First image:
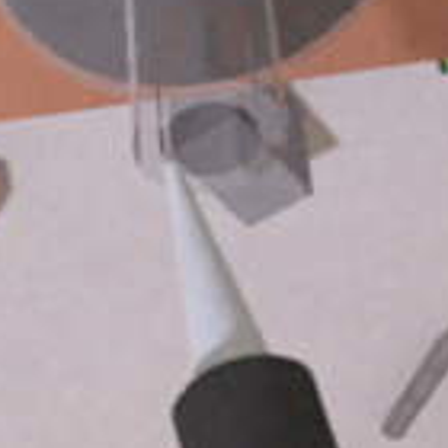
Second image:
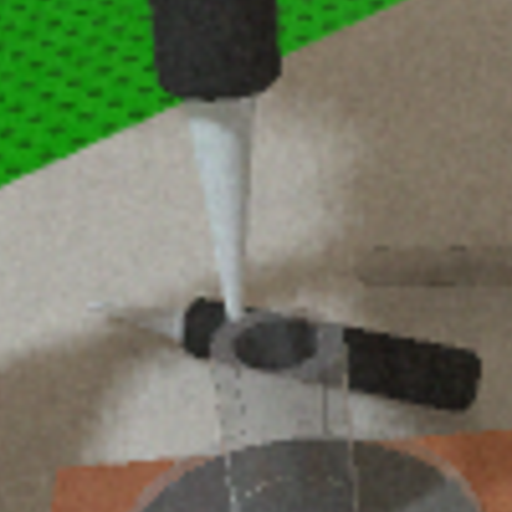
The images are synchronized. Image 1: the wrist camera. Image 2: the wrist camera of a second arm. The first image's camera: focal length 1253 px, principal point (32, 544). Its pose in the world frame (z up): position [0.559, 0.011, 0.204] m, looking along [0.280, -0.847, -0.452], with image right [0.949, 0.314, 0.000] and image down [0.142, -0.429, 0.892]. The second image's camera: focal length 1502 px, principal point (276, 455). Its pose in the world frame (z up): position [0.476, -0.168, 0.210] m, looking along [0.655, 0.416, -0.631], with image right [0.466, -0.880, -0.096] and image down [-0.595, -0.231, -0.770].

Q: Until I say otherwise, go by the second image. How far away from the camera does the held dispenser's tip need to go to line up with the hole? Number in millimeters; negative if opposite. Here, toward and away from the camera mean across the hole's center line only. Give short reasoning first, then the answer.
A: The second image: leading end at (235, 318), hole at (276, 344)
The first image: leading end at (172, 167), hole at (210, 140)
Let g be the gap along the axis, d the offset away from the second image's camera, and s the offset to the right in the second image
s ≈ -4.7 mm
In the second image it looks 3.8 mm out along the axis: 0.82 g + 0.57 d + 0.01 s = 3.8
In the first image it looks -4.3 mm across the axis (right is positive): 1.0 d + 0.06 s = -4.3
Solving: g = 7.5 mm, d = -4.0 mm
Answer: +4.0
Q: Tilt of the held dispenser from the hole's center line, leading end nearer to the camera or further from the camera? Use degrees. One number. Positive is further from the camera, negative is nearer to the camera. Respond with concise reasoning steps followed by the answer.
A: Leading end at (235, 318)
30 mm back along its center line: (218, 78)
If it were straight, that would be at (204, 95)
The difference has a component of 19.9 px further from the camera
At about 3.87 px/mm, that's 19.9 / 3.87 = 5.1 mm
Its rear end leans asin(5.1 / 30) = 10° that way, so its leading end points nearer to the camera
Answer: -10
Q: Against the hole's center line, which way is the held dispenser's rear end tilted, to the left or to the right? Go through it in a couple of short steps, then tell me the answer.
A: Leading end at (235, 318)
30 mm back along its center line: (218, 78)
If it were straight, that would be at (204, 95)
The difference has a component of 15.9 px to the right
At about 8.84 px/mm, that's 15.9 / 8.84 = 1.8 mm
Its rear end leans asin(1.8 / 30) = 3° that way, so its leading end points to the left
Answer: right
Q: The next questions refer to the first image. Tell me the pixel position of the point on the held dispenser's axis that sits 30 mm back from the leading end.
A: (242, 398)
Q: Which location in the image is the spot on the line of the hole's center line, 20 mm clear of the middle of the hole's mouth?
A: (222, 280)
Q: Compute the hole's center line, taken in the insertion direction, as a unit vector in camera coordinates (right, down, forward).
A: [0.00, -0.89, 0.45]
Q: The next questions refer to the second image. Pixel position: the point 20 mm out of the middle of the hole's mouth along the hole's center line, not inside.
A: (260, 209)
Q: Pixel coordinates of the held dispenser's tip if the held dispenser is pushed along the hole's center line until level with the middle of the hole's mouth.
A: (241, 366)
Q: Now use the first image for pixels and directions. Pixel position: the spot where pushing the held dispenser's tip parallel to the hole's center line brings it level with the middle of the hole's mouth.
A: (168, 116)
